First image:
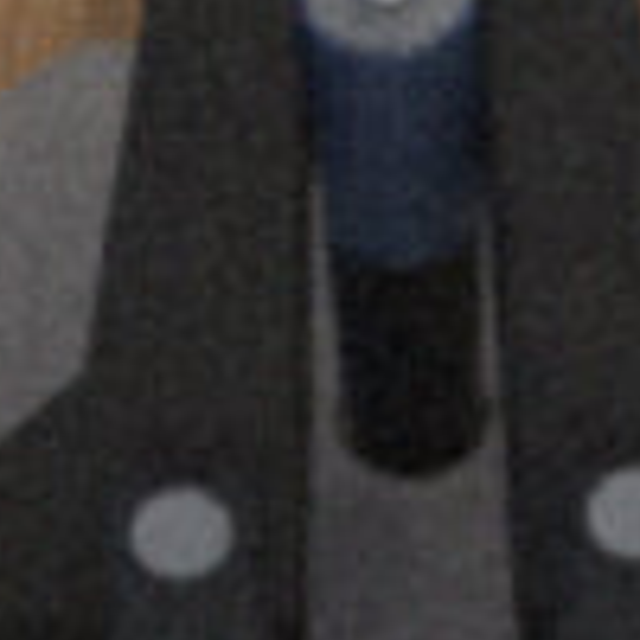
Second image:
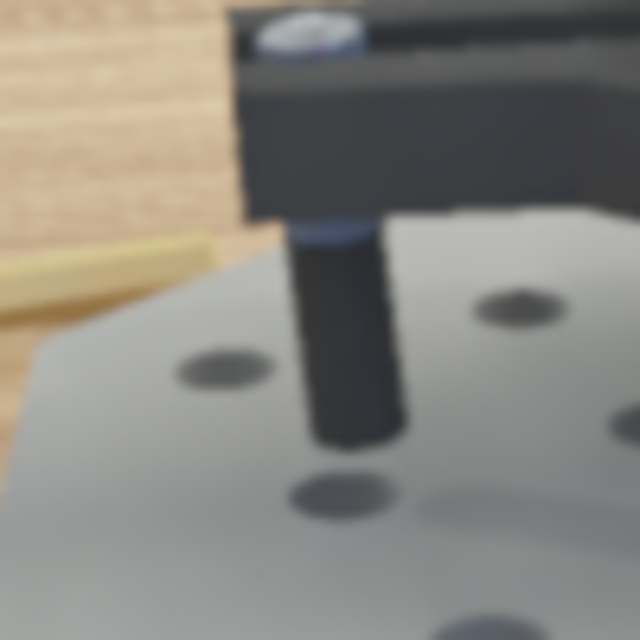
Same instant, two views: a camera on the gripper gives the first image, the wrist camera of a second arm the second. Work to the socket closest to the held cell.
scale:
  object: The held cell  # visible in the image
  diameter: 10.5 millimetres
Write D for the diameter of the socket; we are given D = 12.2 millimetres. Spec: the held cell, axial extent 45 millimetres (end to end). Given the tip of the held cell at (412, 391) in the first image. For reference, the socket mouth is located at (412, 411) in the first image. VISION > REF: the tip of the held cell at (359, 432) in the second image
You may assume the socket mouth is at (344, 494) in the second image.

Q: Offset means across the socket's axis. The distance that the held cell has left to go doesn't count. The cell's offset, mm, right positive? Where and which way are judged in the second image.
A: 2 mm

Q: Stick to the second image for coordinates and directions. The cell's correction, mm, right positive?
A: -2 mm

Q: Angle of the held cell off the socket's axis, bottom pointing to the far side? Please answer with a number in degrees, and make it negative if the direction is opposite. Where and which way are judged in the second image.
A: 1

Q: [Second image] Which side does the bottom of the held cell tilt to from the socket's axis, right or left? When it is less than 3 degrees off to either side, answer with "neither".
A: right

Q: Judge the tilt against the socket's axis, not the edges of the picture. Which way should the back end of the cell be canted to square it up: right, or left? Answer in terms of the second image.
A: It should be canted right.
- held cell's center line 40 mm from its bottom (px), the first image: (390, 36)
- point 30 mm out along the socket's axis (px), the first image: (406, 203)
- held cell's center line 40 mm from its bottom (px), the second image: (313, 69)
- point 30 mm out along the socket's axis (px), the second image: (329, 226)
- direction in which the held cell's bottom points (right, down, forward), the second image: [0.07, 0.86, 0.51]
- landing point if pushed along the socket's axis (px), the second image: (363, 493)
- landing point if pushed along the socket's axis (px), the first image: (414, 432)
